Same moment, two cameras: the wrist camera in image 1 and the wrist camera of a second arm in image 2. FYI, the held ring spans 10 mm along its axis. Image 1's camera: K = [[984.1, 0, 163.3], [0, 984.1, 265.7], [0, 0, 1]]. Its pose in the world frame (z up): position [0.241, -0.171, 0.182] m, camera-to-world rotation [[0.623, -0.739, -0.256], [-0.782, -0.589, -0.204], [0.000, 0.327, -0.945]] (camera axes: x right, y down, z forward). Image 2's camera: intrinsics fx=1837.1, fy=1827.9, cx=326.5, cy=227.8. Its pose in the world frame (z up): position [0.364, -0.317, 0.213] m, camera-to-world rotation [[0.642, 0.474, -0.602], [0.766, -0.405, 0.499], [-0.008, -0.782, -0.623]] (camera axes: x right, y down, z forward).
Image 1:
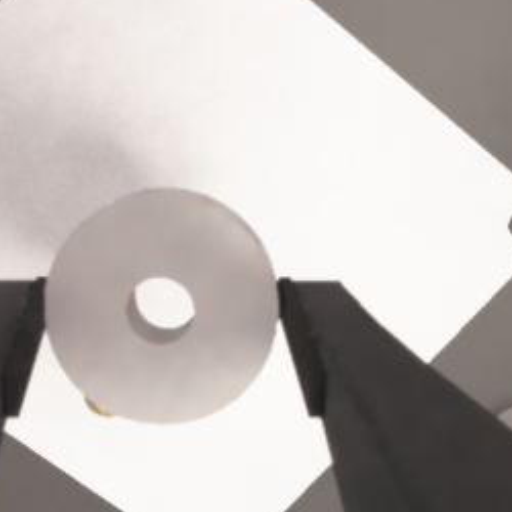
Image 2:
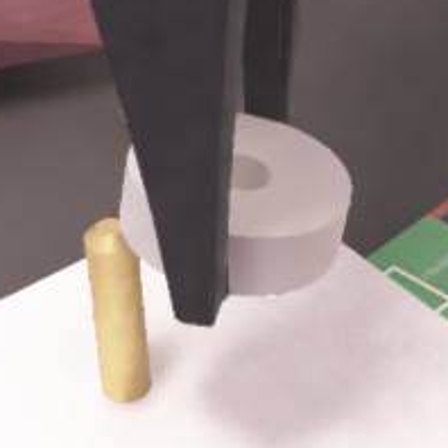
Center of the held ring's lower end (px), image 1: (167, 297)
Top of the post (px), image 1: (107, 400)
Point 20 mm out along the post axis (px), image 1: (99, 468)
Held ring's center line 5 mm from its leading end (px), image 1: (163, 304)
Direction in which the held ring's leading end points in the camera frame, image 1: [0.11, -0.16, 0.98]
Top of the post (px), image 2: (109, 226)
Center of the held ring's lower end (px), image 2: (229, 230)
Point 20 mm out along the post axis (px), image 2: (98, 115)
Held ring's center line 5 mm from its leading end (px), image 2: (235, 201)
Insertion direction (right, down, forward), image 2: [0.01, 0.78, 0.62]
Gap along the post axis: 10 mm
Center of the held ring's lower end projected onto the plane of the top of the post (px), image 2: (232, 283)
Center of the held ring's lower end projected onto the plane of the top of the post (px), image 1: (167, 273)
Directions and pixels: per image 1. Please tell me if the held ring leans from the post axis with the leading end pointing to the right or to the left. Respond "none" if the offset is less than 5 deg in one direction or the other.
Right
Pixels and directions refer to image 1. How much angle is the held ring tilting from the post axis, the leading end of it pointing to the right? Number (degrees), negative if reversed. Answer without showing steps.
7
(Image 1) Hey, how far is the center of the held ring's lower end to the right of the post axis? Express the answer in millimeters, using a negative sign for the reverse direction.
8
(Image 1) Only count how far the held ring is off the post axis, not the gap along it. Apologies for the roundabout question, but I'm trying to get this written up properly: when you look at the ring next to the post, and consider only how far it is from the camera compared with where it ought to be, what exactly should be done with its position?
Move it farther from the camera
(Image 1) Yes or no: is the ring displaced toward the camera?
Yes
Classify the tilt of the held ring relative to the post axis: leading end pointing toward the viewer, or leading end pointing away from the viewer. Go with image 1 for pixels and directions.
Away
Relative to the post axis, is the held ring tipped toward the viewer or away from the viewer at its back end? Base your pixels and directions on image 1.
Toward
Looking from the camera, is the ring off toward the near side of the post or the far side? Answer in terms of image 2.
Near side
